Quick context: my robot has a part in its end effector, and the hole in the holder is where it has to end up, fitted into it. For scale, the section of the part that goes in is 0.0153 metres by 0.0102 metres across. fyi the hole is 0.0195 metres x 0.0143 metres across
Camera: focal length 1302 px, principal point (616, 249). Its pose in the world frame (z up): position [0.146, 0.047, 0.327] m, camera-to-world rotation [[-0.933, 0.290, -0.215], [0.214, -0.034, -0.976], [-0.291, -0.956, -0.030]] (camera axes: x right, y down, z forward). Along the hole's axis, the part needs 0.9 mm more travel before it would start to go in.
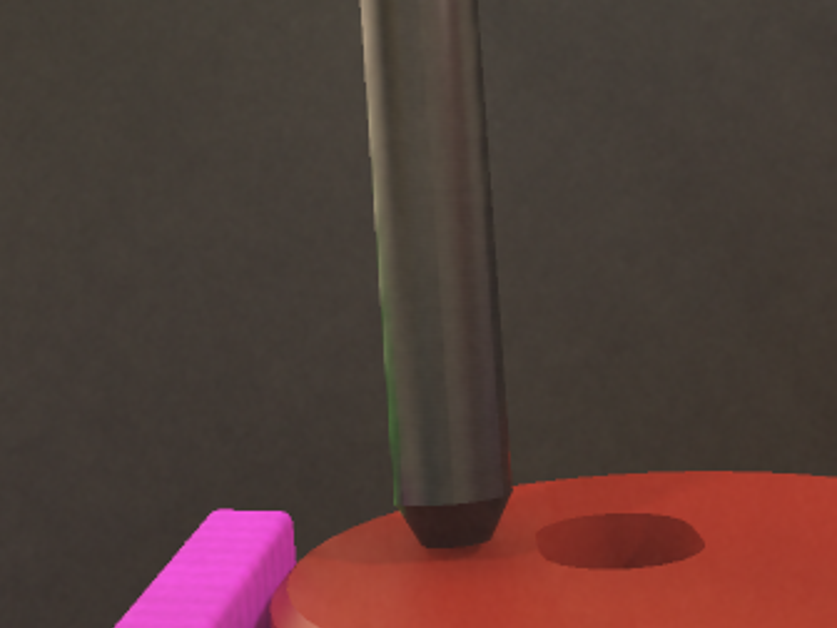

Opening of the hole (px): (618, 539)
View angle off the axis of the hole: 76°
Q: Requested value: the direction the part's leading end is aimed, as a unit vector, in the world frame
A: [0.23, 0.03, -0.97]
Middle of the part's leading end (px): (456, 538)
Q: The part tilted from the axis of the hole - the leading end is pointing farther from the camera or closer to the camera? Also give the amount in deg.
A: Closer, 5°
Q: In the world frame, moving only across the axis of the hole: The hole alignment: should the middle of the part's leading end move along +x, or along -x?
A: -x
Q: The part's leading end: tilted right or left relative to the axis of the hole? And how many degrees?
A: Right, 1°
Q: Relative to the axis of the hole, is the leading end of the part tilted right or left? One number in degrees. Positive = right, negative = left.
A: 1
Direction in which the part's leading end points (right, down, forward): [0.08, 1.00, -0.05]
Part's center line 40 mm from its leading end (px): (425, 86)
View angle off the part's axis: 81°
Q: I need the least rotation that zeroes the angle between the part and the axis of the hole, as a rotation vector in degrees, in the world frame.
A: [-5, -1, -1]
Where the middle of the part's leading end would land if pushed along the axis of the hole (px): (456, 548)
